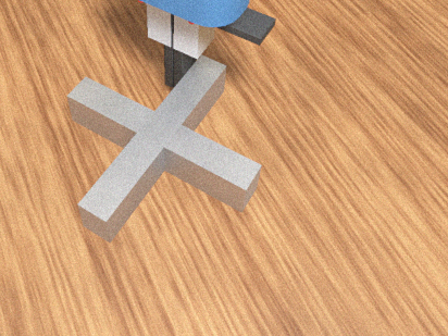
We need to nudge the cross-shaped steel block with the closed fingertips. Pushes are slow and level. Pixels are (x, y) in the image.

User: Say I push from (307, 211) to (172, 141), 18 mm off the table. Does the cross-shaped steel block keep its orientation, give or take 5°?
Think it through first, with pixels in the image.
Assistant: In the image, it goes mostly left.
The center of mass is at (159, 141). Projected to the push's height, it's at (159, 136).
The push's line passes through the center of mass.
Pushing left, through the center of mass, slides it with almost no turn.
Answer: Yes.
